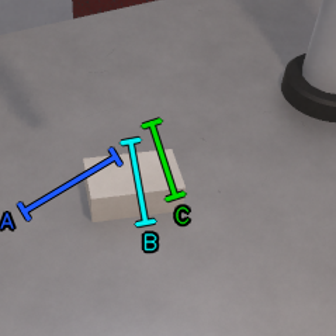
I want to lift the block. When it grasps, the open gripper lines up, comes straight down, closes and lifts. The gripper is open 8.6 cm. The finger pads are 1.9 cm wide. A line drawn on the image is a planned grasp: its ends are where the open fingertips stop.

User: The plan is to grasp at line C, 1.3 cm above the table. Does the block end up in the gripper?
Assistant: No
